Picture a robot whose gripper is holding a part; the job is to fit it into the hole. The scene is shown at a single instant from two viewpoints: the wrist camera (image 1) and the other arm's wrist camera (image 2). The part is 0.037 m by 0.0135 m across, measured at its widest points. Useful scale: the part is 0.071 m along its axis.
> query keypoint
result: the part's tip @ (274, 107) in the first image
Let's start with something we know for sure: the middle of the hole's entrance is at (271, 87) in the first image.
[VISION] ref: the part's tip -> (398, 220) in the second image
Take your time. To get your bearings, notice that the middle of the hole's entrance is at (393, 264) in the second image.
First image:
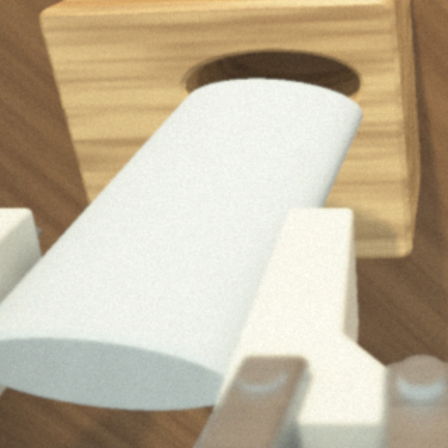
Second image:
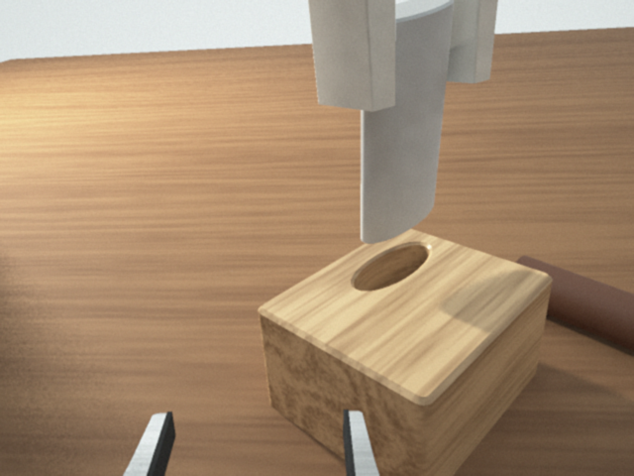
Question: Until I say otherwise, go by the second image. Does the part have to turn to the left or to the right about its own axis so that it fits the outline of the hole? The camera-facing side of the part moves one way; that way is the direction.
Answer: right
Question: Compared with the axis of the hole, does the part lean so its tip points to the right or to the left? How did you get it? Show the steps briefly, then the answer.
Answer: Tip at (398, 220)
50 mm back along its center line: (406, 81)
If it were straight, that would be at (401, 74)
The difference has a component of 4.9 px to the right
At about 3.36 px/mm, that's 4.9 / 3.36 = 1.5 mm
Its tail end leans asin(1.5 / 50) = 2° that way, so its tip points to the left
Answer: left
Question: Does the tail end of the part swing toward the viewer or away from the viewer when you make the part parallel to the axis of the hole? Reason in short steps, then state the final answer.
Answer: Tip at (398, 220)
50 mm back along its center line: (406, 81)
If it were straight, that would be at (401, 74)
The difference has a component of 4.8 px toward the viewer
At about 0.67 px/mm, that's 4.8 / 0.67 = 7.2 mm
Its tail end leans asin(7.2 / 50) = 8° that way, so its tip points away from the viewer
Answer: away
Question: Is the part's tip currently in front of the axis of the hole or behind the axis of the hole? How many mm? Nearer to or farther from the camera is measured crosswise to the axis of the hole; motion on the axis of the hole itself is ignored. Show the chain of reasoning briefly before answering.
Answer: The second image: tip at (398, 220), hole at (393, 264)
The first image: tip at (274, 107), hole at (271, 87)
Let g be the gap along the axis, d the offset away from the second image's camera, and s the offset to the right in the second image
s ≈ 1.6 mm
In the second image it looks 15.4 mm out along the axis: 0.86 g + 0.51 d = 15.4
In the first image it looks 3.1 mm out along the axis: 0.41 g - 0.88 d + 0.24 s = 3.1
Solving: g = 15.5 mm, d = 4.1 mm
Answer: behind, 4.1 mm
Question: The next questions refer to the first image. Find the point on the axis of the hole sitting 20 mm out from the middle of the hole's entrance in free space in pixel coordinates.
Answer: (248, 122)
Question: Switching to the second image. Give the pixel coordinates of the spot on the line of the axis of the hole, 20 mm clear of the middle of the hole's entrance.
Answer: (393, 214)
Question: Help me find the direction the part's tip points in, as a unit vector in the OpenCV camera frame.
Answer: [0.05, 0.81, 0.59]
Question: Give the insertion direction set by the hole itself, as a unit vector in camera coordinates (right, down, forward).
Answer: [0.06, 0.89, 0.46]
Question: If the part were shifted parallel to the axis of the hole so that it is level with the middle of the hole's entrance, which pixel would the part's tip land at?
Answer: (397, 258)
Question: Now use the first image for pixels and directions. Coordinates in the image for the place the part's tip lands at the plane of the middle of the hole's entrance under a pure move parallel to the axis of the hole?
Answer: (290, 82)
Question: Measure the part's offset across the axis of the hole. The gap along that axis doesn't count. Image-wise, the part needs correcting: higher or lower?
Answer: Lower
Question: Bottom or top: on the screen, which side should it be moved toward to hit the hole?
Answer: bottom
